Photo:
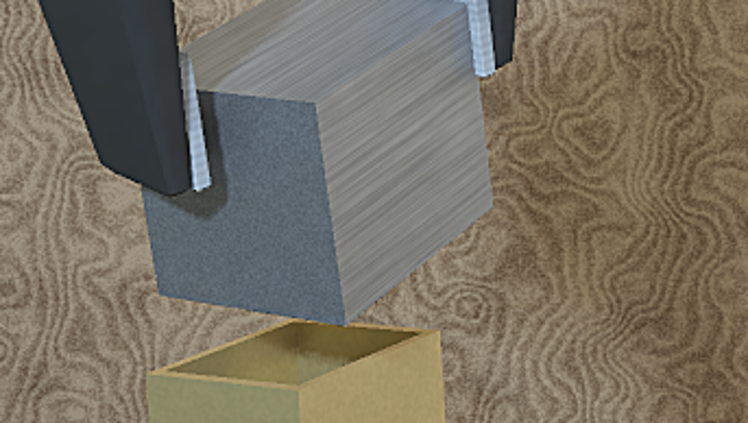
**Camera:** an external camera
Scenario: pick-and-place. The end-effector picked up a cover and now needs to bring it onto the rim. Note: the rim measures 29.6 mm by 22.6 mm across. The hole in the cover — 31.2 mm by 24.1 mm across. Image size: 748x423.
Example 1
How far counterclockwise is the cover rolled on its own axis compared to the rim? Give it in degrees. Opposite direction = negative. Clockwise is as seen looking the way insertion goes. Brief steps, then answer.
Across its leading end, its midline runs from [241, 238] to [423, 265]
Matched to the rim, that would run from [243, 237] to [422, 266]
So it's rolled about 1° counterclockwise
=> 1
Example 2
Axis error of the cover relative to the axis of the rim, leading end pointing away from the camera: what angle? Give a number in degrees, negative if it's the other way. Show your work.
If it were straight, the cover would be seen about 79° from end-on
It's seen about 66° from end-on
Its tail end leans 79 - 66 = 13° toward the camera, so its leading end points away from the camera
=> 13
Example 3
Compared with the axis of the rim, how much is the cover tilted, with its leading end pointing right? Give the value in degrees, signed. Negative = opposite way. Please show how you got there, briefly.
Leading end at [330, 251]
20 mm back along its center line: [309, 99]
If it were straight, that would be at [320, 89]
The difference has a component of 11.9 px left
At about 8.38 px/mm, that's 11.9 / 8.38 = 1.4 mm
Its tail end leans asin(1.4 / 20) = 4° that way, so its leading end points right
=> 4
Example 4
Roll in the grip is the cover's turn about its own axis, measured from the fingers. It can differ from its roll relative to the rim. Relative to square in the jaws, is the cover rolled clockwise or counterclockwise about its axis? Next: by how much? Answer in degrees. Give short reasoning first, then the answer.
Across its leading end, its midline runs from [241, 238] to [423, 265]
Square in the fingers, that would run from [268, 224] to [397, 281]
So it's rolled about 20° counterclockwise
=> 20 deg counterclockwise
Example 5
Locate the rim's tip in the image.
[296, 351]
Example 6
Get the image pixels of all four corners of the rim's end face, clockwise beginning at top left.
[145, 373], [295, 317], [440, 330], [298, 390]
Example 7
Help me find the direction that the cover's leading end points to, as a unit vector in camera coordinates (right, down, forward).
[0.10, 0.94, 0.32]
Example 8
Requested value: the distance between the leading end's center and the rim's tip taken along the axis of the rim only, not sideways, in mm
12.1
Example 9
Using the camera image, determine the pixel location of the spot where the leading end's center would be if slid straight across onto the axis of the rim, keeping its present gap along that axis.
[290, 254]
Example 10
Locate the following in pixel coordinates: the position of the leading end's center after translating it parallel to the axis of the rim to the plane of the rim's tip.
[337, 349]
